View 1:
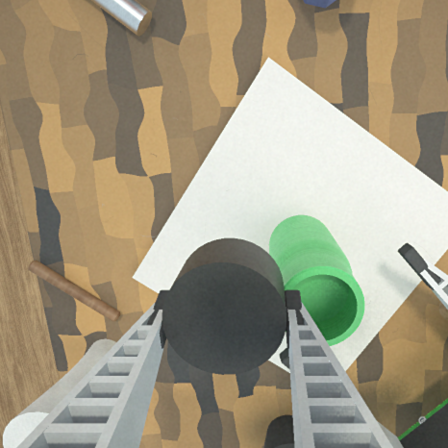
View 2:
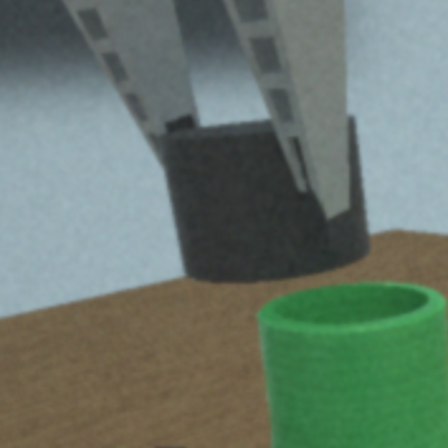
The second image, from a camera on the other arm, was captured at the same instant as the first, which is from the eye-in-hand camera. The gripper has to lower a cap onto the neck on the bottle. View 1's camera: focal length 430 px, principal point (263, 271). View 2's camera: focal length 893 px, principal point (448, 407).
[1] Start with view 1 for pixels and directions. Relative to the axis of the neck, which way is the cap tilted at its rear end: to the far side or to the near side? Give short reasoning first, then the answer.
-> If it were straight, the cap would be seen about 20° from end-on
It's seen about 23° from end-on
Its rear end leans 23 - 20 = 3° to the far side, so its leading end points to the near side
Answer: Far side
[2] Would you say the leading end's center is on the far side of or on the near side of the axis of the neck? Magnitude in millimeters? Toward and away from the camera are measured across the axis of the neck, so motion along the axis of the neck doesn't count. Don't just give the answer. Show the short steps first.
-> View 1: leading end at (231, 288), neck at (321, 308)
View 2: leading end at (278, 260), neck at (352, 302)
Let g be the gap along the axis, d the offset away from view 1's camera, and s the offset to the right in view 1
s ≈ -33.7 mm
In view 1 it looks -17.4 mm out along the axis: 0.41 g + 0.89 d + 0.22 s = -17.4
In view 2 it looks 10.2 mm out along the axis: 0.97 g - 0.17 d - 0.17 s = 10.2
Solving: g = 2.4 mm, d = -12.3 mm
Answer: Near side, 12.3 mm
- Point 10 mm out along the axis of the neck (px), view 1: (324, 319)
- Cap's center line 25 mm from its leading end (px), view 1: (225, 317)
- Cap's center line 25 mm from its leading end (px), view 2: (259, 139)
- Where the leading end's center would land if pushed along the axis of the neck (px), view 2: (280, 271)
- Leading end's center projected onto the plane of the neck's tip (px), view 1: (231, 286)
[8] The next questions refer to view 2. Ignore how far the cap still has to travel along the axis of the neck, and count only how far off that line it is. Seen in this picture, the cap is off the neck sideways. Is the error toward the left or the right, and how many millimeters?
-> Toward the left, 13.4 mm
